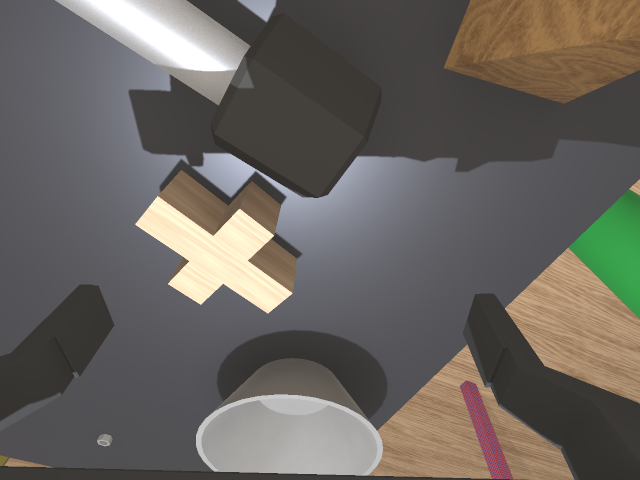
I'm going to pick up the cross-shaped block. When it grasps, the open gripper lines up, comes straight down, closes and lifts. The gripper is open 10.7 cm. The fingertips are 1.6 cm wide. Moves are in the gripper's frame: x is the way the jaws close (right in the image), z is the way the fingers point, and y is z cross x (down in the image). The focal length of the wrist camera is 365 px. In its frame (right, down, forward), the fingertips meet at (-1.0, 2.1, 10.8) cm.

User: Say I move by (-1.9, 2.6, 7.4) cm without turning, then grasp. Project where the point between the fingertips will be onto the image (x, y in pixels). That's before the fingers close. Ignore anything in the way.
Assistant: (265, 244)

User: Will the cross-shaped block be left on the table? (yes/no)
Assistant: no

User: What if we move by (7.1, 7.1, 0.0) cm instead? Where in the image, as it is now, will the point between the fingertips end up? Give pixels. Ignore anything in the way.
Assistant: (470, 444)

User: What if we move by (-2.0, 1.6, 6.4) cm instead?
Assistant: (259, 238)

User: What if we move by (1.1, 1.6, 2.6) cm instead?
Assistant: (324, 292)

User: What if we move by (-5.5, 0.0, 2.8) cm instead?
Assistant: (143, 252)

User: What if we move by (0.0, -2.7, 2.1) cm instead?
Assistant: (290, 195)

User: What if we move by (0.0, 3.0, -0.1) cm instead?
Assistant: (290, 377)

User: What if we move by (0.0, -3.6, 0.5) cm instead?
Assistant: (284, 192)
